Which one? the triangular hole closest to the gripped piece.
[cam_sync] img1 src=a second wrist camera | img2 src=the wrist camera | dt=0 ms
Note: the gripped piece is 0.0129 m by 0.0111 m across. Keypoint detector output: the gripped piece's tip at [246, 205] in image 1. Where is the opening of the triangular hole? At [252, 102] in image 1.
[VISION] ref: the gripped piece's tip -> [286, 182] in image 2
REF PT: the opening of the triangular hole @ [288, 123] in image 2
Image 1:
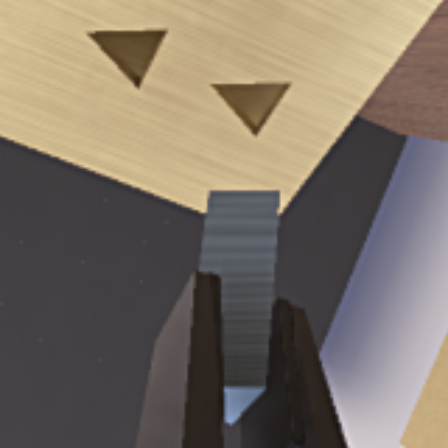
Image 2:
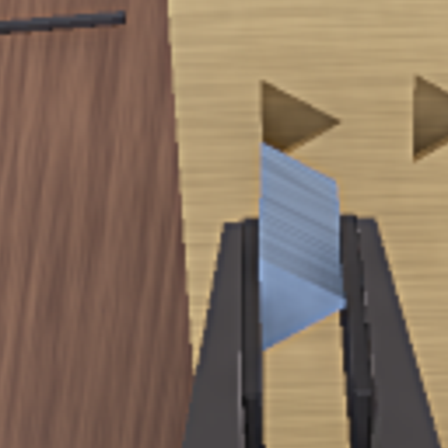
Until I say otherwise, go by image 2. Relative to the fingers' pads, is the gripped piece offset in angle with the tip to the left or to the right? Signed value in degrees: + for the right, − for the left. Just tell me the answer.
0
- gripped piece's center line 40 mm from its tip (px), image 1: [227, 388]
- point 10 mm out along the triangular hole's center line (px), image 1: [248, 138]
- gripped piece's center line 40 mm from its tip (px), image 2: [290, 296]
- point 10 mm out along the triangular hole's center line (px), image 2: [289, 143]
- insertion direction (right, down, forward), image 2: [0.00, -0.48, 0.88]
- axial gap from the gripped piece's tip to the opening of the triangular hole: 0.0272 m
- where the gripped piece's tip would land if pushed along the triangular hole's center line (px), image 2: [284, 124]
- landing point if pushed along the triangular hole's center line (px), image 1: [256, 102]
